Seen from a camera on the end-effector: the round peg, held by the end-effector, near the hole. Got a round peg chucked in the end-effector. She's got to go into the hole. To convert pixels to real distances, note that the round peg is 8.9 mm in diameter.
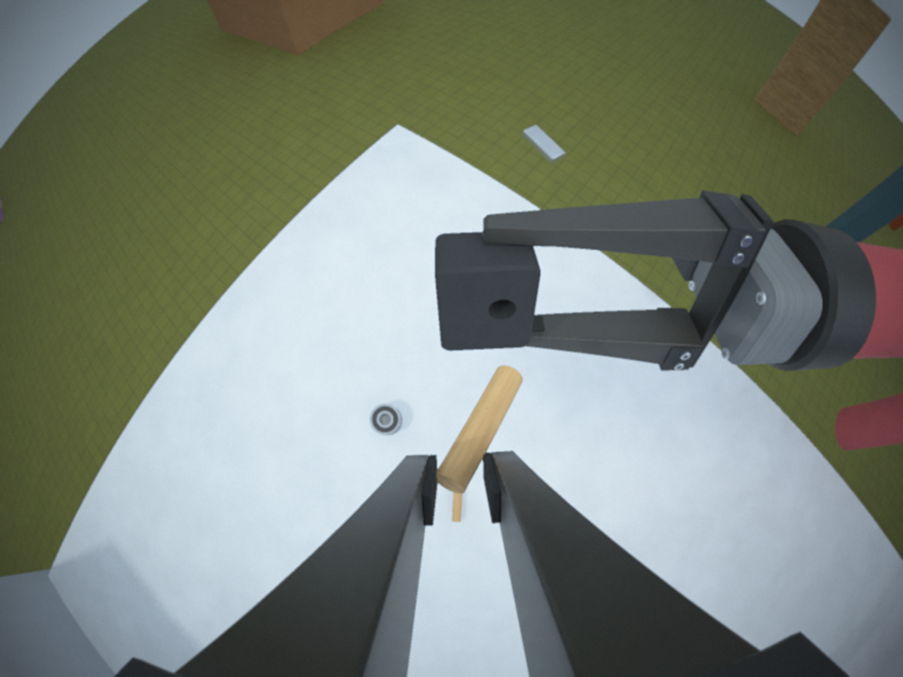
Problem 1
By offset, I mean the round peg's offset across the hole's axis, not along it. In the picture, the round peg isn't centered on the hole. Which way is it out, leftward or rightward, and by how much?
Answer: Leftward, 0.9 mm
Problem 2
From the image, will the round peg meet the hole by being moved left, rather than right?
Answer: No
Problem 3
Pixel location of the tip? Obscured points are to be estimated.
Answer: [509, 375]
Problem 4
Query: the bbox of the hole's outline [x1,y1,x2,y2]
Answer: [488, 299, 516, 319]
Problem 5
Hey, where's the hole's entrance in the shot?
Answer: [502, 309]
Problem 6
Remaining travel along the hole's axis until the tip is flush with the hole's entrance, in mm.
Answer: 30.3 mm
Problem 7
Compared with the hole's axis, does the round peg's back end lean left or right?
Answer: Left
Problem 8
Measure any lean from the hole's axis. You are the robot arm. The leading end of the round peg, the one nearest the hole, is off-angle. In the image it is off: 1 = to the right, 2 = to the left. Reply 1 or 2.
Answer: 1
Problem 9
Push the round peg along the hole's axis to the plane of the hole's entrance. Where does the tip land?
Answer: [498, 305]
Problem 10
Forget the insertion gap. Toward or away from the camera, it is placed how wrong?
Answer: Too much toward the camera
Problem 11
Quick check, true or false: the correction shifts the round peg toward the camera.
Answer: False
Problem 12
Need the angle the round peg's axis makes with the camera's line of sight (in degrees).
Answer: 53°
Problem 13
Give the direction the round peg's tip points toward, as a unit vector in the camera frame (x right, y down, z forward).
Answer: [0.47, -0.65, 0.60]
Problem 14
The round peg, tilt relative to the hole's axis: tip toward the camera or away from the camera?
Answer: Away
